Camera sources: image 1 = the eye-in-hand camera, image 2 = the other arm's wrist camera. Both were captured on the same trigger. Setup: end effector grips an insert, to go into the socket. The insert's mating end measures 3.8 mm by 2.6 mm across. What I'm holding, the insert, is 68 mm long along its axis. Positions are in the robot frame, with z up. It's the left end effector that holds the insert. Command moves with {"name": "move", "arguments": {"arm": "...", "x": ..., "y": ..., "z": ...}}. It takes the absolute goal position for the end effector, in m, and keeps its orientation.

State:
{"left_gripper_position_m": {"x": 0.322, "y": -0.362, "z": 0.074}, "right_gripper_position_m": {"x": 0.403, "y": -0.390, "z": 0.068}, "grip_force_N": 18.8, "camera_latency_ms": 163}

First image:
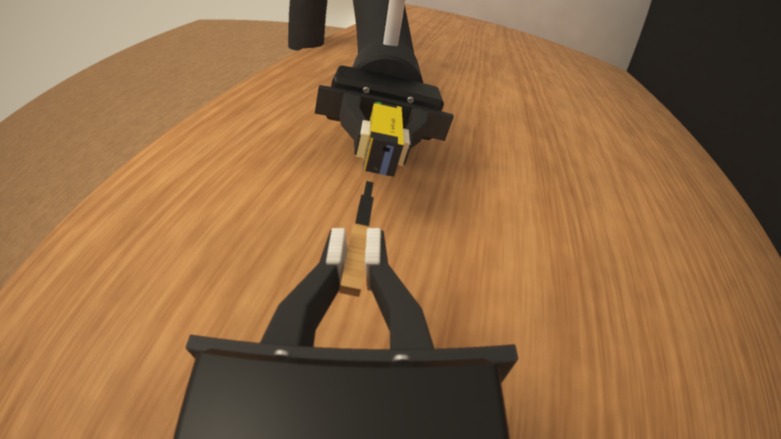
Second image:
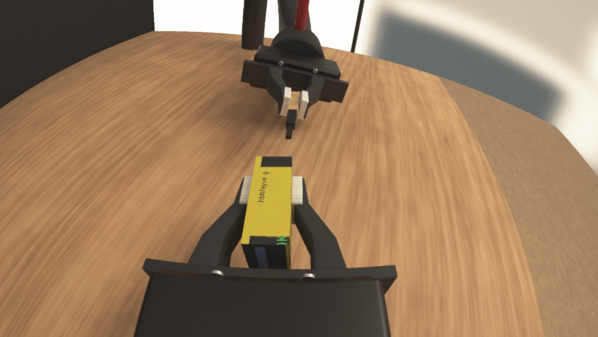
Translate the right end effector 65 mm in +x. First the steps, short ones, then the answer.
Now at {"x": 0.403, "y": -0.390, "z": 0.068}
Move by {"x": 0.065, "y": 0.000, "z": 0.000}
x: 0.403 + 0.065 = 0.468
y: -0.390 + 0.000 = -0.390
z: 0.068 + 0.000 = 0.068
So: {"name": "move", "arguments": {"arm": "right", "x": 0.468, "y": -0.390, "z": 0.068}}
